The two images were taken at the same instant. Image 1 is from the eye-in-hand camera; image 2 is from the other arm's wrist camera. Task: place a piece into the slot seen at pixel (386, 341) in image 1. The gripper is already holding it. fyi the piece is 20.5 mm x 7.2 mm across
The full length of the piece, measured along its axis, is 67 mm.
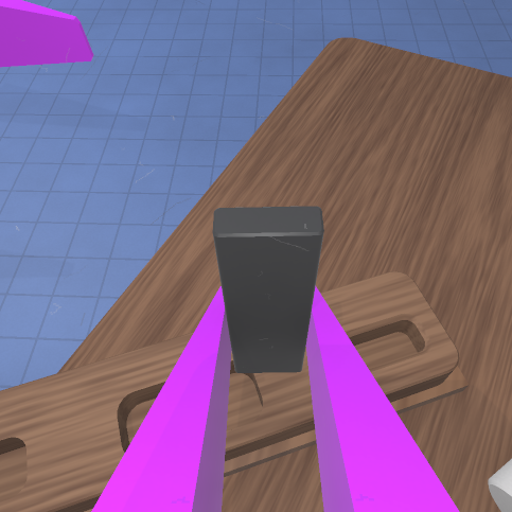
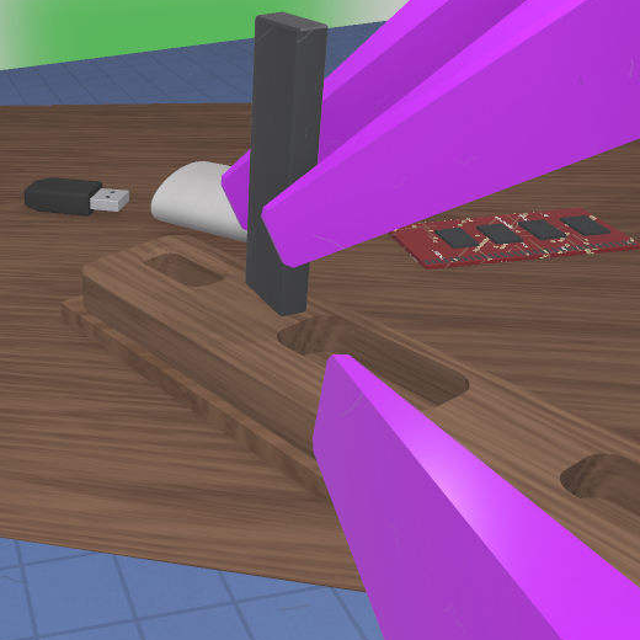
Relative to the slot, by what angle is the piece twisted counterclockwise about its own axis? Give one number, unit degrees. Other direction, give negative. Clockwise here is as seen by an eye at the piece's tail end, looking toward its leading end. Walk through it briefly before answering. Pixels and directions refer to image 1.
Across its leading end, its midline runs from (236, 362) to (300, 361)
Matched to the slot, that would run from (238, 371) to (298, 352)
So it's rolled about 18° clockwise
Answer: -18

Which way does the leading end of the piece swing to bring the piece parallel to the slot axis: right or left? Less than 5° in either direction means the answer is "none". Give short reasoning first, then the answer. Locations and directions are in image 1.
Leading end at (268, 362)
50 mm back along its center line: (268, 270)
If it were straight, that would be at (266, 270)
The difference has a component of 1.2 px right
At about 4.56 px/mm, that's 1.2 / 4.56 = 0.3 mm
Its tail end leans asin(0.3 / 50) = 0° that way
Answer: none

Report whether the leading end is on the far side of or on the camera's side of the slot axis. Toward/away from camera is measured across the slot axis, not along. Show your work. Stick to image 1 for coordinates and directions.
Image 1: leading end at (268, 362), slot at (386, 341)
Image 2: leading end at (274, 297), slot at (182, 265)
Let g be the gap along the axis, d the offset away from image 1's camera, and s the offset to the right in image 1
s ≈ -34.3 mm
In image 1 it looks -21.6 mm out along the axis: 0.48 g + 0.85 d + 0.2 s = -21.6
In image 2 it looks -8.3 mm out along the axis: 0.9 g - 0.02 d + 0.43 s = -8.3
Solving: g = 6.7 mm, d = -21.1 mm
Answer: camera's side

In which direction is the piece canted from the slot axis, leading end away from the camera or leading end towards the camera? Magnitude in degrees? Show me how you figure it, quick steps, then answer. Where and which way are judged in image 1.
If it were straight, the piece would be seen about 23° from end-on
It's seen about 23° from end-on
Its tail end leans 23 - 23 = 0°
Answer: 0°
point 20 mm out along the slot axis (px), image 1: (400, 312)
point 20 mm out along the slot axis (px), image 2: (183, 200)
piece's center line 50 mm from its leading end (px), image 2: (285, 97)
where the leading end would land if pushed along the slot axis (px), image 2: (273, 320)
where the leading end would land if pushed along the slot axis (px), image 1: (268, 370)

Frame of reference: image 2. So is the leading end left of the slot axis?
no

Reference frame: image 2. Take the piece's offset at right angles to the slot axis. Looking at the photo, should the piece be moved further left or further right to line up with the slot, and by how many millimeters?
Further left, 24.3 mm
